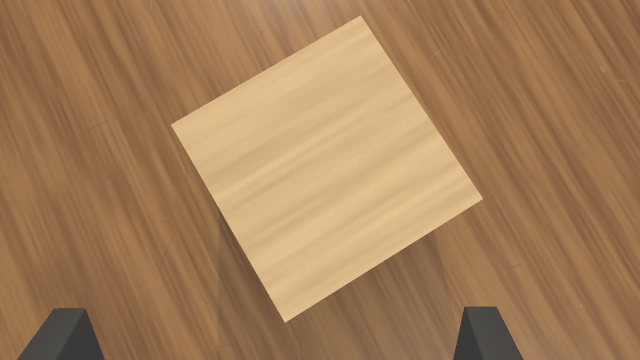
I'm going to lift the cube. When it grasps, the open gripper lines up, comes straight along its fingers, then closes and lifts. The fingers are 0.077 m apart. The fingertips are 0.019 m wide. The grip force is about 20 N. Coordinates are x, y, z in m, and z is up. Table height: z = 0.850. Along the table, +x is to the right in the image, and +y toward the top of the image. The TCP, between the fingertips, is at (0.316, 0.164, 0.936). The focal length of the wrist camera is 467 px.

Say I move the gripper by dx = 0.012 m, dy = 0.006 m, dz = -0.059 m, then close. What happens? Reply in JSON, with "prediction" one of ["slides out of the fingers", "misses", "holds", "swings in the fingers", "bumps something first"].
{"prediction": "slides out of the fingers"}

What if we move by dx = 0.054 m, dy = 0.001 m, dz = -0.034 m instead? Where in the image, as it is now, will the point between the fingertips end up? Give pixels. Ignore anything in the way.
(479, 313)

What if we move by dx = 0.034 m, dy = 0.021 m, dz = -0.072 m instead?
(387, 244)

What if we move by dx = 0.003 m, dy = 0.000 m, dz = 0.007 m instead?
(287, 346)

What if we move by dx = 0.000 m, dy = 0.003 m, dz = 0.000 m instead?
(277, 324)

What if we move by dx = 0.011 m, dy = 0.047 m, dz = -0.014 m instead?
(328, 139)

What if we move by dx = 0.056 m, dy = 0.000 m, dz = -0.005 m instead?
(528, 335)
